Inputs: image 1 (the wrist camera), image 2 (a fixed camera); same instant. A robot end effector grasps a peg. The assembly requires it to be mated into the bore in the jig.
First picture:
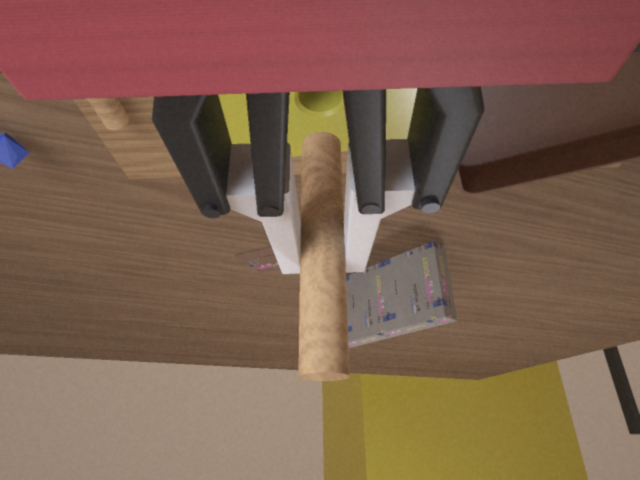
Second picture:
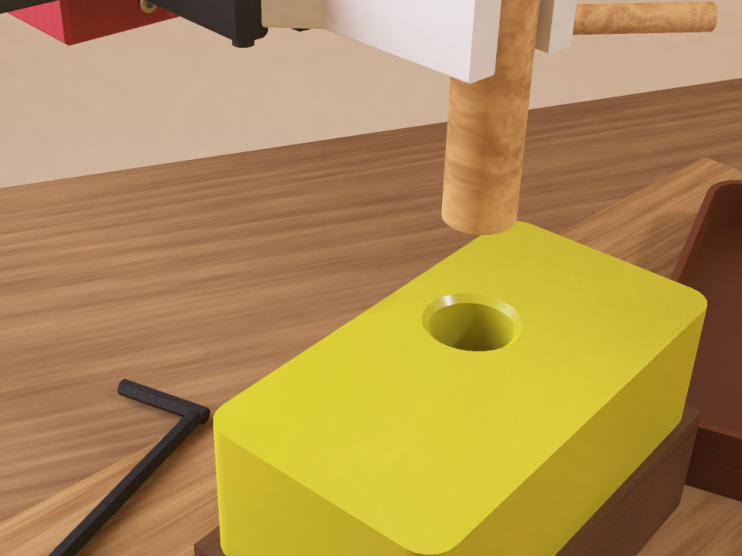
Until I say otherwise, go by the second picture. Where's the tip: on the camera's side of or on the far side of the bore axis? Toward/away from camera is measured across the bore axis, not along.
far side

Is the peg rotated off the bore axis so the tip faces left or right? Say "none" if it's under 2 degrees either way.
none
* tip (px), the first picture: x=321, y=145
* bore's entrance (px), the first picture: x=320, y=98
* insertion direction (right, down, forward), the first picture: [-0.01, -0.89, 0.45]
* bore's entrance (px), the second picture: x=472, y=321
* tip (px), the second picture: x=479, y=215
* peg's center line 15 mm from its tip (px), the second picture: x=484, y=150
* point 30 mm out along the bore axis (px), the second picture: x=483, y=200
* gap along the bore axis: 26.0 mm
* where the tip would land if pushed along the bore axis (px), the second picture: x=469, y=319
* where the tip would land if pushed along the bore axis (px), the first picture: x=320, y=96
